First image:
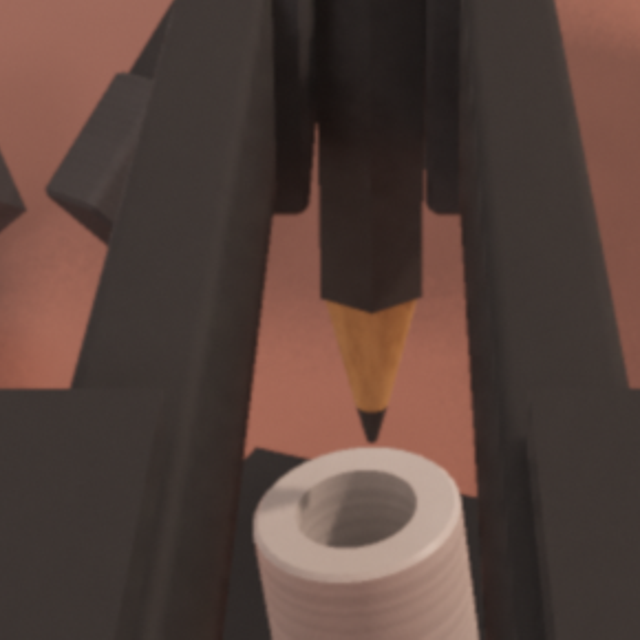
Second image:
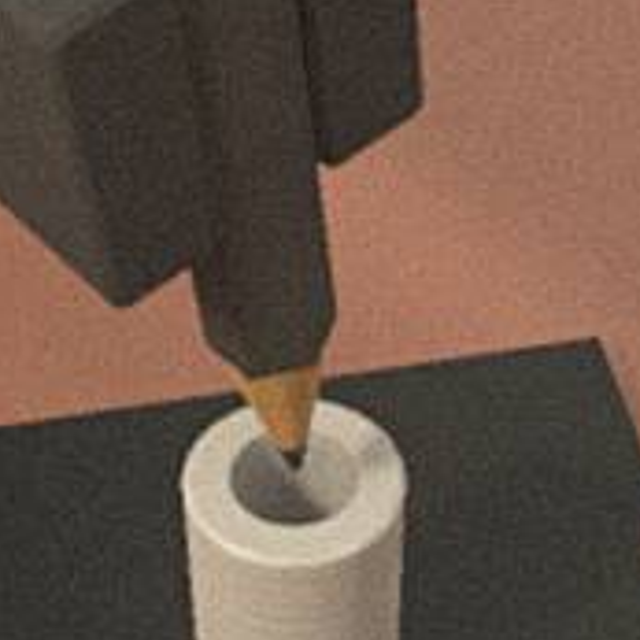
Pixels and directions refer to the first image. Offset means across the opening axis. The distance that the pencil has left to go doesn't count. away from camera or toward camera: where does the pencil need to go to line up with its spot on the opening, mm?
toward camera, 2.2 mm

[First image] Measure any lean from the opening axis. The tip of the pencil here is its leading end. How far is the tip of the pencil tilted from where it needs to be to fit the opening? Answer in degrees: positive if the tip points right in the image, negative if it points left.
-7°

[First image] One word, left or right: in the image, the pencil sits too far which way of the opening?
right

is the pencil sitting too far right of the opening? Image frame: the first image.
yes

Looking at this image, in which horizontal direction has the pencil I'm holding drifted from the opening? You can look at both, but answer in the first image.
To the right.
